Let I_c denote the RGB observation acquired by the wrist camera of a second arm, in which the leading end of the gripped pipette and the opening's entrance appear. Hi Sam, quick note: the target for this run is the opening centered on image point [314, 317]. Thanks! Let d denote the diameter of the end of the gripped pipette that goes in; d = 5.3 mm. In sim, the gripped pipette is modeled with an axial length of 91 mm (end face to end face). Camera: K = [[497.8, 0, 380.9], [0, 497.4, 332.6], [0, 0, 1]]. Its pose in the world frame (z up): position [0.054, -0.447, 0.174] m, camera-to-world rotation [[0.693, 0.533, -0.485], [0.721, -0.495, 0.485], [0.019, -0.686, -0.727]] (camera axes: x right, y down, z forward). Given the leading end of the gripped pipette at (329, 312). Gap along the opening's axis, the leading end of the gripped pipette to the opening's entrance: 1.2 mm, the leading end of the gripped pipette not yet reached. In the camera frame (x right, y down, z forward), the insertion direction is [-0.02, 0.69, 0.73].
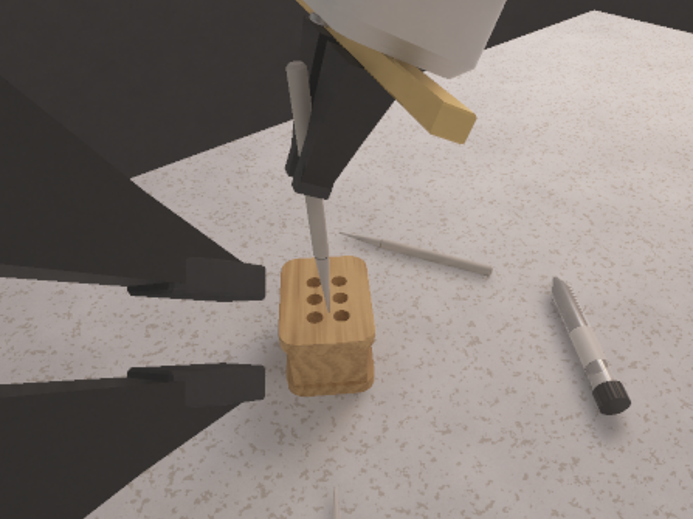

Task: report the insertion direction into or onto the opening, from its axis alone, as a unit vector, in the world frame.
[0.00, 0.00, -1.00]

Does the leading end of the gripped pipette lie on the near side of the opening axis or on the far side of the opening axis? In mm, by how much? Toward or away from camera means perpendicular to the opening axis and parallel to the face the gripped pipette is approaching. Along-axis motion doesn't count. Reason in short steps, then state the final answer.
Lower end at (329, 312), opening at (314, 317)
Gap along the axis ≈ 1.2 mm
Pushed straight in, it lands at (329, 314)
Its miss has a component of 1.9 px to the far side
Scale that way ≈ 1.74 px/mm
Offset = 1.9 / 1.74 = 1.1 mm
Answer: 1.1 mm to the far side

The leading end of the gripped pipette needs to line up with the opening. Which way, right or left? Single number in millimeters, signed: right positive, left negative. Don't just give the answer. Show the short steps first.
Lower end at (329, 312), opening at (314, 317)
Gap along the axis ≈ 1.2 mm
Pushed straight in, it lands at (329, 314)
Its miss has a component of 14.7 px right
Scale that way ≈ 2.5 px/mm
Offset = 14.7 / 2.5 = 5.9 mm
Answer: -5.9

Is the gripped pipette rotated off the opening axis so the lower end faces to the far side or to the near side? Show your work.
If it were straight, the gripped pipette would be seen about 46° from end-on
It's seen about 51° from end-on
Its top leans 51 - 46 = 5° to the far side, so its lower end points to the near side
Answer: near side

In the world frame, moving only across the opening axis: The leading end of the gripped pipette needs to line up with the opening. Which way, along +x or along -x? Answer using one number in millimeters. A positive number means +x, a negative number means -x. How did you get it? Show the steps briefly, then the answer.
Move right ≈ -5.9 mm, along [0.58, 0.81, 0.00]
Move to the far side ≈ -1.1 mm, along [-0.81, 0.58, 0.00]
x: -5.9 × 0.58 + -1.1 × -0.81 = -2.5 mm
Answer: -2.5

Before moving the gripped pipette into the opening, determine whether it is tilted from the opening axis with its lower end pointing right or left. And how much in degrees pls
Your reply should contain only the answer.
2° right

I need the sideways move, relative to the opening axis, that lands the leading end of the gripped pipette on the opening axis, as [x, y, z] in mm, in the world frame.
[-2.5, -5.4, 0.0]

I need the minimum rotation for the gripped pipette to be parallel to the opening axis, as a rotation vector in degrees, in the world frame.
[1, 5, 0]
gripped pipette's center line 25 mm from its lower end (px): (322, 259)
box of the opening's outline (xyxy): [306, 311, 323, 323]
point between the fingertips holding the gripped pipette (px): (305, 184)
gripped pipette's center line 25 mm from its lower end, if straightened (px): (325, 263)
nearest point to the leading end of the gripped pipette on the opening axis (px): (314, 315)
